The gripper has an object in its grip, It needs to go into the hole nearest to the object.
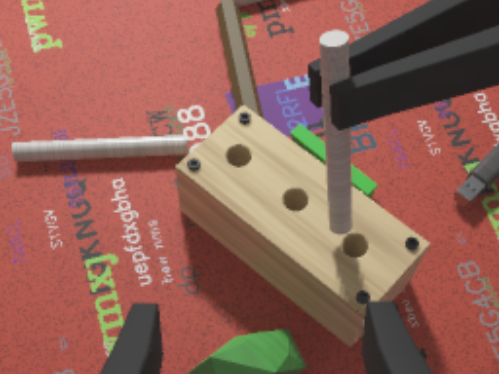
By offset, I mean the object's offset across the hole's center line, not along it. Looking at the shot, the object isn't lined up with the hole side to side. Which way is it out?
Left

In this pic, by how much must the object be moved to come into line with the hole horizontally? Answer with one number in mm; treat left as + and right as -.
-7.7 mm

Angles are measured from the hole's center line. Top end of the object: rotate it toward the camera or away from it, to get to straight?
Toward

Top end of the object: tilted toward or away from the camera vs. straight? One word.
away

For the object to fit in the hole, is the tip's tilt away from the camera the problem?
No

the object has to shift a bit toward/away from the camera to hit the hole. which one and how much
toward, 1.5 mm

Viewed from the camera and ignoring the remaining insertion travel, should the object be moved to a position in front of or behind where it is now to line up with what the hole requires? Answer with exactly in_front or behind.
in_front

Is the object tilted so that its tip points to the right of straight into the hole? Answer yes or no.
yes

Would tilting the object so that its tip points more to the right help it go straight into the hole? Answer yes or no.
no
